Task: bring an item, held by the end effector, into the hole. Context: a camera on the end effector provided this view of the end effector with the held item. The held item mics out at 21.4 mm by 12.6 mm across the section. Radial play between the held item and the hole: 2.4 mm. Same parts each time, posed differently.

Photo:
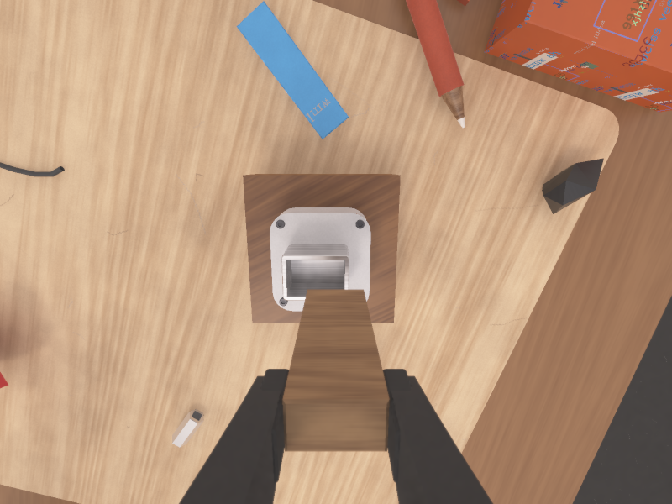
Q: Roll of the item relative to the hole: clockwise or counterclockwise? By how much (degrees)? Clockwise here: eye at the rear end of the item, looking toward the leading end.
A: 0 degrees

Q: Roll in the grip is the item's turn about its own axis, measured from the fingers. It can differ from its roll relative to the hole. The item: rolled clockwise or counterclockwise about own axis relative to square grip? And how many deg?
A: 0 degrees

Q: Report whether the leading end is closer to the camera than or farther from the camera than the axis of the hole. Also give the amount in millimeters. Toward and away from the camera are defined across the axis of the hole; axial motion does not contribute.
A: 2.2 mm farther

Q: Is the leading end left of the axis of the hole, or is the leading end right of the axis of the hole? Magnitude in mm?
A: 9.2 mm right

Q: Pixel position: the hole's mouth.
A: (315, 278)

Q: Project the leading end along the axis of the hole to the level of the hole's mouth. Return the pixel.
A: (335, 284)

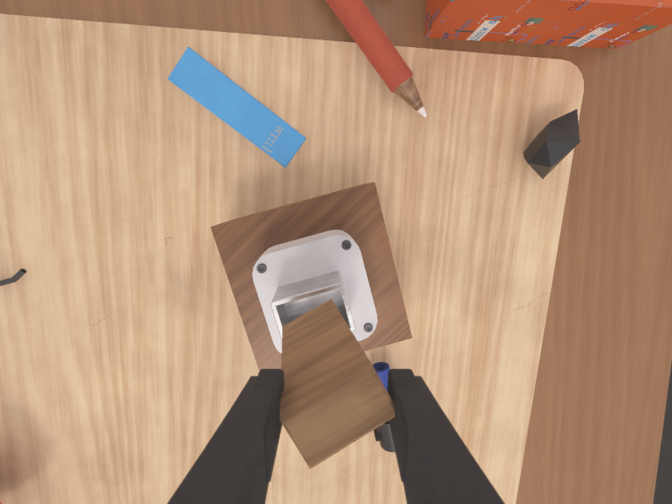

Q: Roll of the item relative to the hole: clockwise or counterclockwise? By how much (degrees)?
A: 13 degrees counterclockwise

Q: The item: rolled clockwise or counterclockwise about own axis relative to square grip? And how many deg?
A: 29 degrees counterclockwise

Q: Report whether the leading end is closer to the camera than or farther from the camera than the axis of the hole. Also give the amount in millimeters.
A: 2.0 mm farther

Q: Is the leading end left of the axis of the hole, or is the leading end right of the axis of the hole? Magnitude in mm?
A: 0.4 mm right

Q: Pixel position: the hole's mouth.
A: (313, 317)

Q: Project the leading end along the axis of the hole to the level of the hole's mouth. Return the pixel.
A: (314, 322)

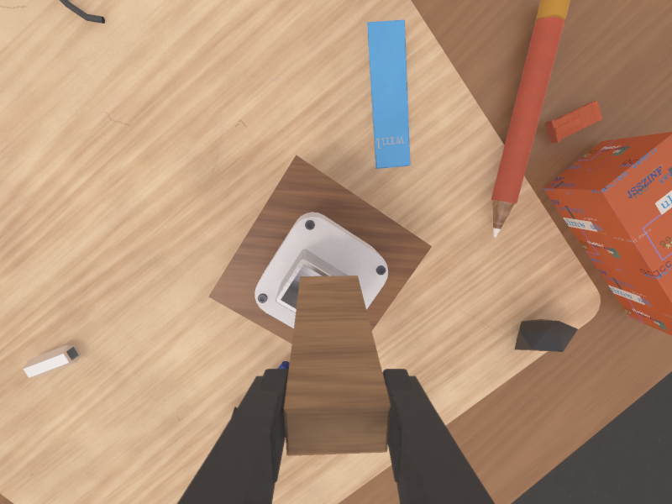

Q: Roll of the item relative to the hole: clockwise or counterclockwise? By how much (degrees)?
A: 33 degrees counterclockwise

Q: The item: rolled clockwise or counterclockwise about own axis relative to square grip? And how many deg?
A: 0 degrees

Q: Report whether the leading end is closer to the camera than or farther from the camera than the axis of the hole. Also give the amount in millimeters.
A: 5.8 mm closer

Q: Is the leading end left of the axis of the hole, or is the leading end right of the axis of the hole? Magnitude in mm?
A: 4.0 mm right

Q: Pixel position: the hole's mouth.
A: (319, 298)

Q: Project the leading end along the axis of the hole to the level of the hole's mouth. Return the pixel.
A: (328, 284)

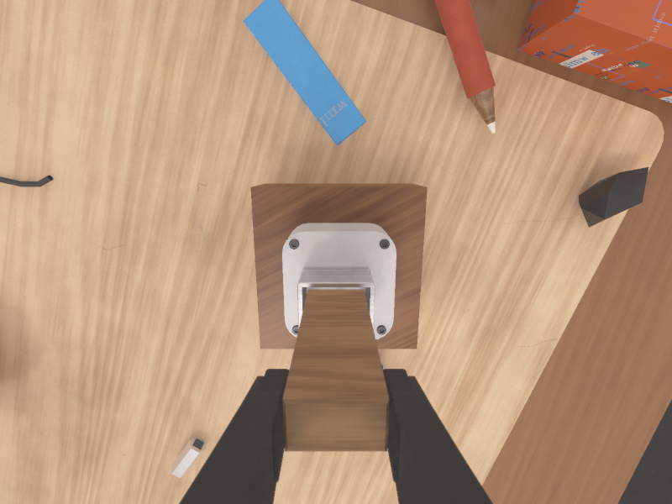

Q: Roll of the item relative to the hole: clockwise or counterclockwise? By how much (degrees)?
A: 0 degrees

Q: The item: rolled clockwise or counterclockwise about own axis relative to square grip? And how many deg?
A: 0 degrees

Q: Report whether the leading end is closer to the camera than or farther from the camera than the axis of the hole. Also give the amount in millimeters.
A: 2.0 mm closer

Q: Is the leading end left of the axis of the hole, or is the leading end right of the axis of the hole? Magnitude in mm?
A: 0.1 mm left

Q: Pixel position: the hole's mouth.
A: (336, 308)

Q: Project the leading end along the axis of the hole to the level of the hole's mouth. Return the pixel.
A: (335, 303)

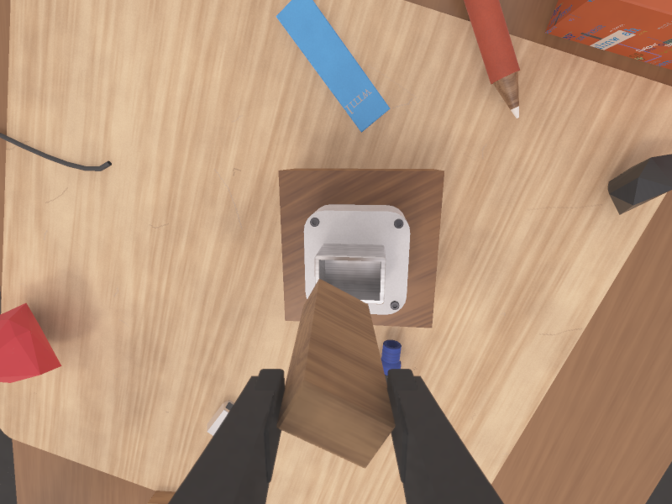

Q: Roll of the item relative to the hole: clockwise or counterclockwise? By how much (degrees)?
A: 29 degrees clockwise

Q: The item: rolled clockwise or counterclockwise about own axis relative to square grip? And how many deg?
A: 29 degrees clockwise

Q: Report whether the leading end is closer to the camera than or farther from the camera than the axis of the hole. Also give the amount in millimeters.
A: 5.1 mm farther

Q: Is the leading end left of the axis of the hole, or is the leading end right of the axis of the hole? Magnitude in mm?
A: 3.0 mm left

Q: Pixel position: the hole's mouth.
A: (349, 280)

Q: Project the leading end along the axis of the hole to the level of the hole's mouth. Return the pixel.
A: (339, 289)
